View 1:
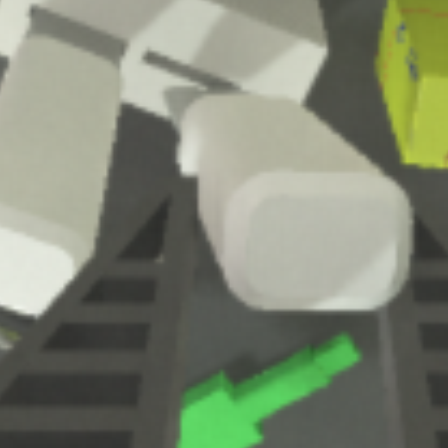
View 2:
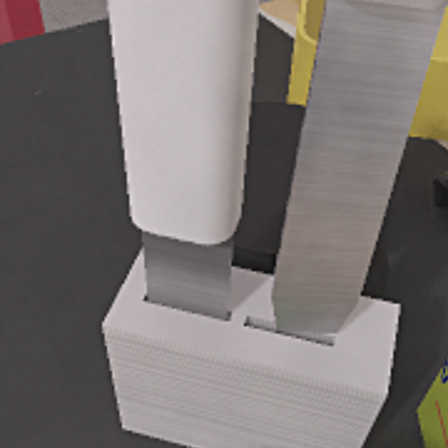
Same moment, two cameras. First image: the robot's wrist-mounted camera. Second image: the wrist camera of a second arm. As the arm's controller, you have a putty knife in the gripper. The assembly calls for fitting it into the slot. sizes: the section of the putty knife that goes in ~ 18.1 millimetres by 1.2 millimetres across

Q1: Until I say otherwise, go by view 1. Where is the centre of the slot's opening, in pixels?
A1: [191, 73]

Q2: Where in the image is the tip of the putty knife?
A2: [205, 89]

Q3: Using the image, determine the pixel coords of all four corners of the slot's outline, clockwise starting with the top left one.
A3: [146, 48], [240, 85], [234, 98], [140, 61]

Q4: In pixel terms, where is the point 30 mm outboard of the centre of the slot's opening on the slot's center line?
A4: [187, 143]

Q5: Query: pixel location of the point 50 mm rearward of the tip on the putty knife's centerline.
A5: [237, 132]

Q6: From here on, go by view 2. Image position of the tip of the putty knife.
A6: [306, 331]

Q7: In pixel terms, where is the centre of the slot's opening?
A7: [289, 331]

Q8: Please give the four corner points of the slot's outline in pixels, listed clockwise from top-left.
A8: [247, 315], [336, 336], [333, 347], [243, 325]

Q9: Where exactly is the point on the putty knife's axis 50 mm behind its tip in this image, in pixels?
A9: [371, 63]

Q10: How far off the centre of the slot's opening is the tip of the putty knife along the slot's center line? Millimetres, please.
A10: 2.1 mm

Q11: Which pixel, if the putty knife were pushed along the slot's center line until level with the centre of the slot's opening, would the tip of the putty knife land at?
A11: [305, 338]

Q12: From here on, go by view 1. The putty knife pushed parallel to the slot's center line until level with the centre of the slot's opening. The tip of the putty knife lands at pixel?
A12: [205, 84]

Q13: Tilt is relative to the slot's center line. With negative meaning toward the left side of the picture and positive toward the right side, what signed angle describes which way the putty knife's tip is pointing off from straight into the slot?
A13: -6°

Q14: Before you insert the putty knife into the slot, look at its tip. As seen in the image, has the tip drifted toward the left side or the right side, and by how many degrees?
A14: The left side, 6 degrees

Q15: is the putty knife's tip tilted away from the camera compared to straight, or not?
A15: yes

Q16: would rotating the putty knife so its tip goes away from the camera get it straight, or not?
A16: no

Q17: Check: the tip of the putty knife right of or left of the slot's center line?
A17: Right

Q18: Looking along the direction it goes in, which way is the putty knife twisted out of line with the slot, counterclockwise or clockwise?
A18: It's twisted 19° counterclockwise out of line.

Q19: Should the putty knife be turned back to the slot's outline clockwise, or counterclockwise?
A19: clockwise

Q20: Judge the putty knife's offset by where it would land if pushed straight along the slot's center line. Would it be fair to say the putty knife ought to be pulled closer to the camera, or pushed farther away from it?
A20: pulled

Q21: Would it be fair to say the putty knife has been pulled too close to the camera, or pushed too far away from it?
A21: pushed
